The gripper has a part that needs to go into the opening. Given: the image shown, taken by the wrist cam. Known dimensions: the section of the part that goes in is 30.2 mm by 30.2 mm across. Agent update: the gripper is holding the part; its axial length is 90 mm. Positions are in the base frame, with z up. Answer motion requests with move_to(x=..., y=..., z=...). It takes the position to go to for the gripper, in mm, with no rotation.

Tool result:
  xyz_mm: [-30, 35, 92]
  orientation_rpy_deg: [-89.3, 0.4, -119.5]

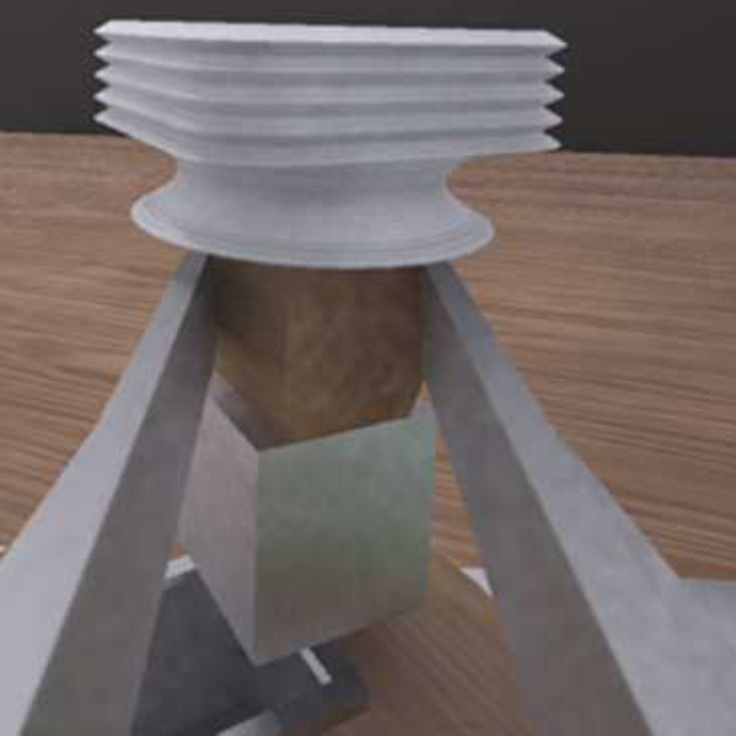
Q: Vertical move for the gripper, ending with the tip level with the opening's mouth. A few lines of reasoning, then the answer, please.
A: Now at [-30, 35, 92]
Move by [0, 0, -7]
x: -30 + 0 = -30
y: 35 + 0 = 35
z: 92 - 7 = 85
Final answer: move_to(x=-30, y=35, z=85)
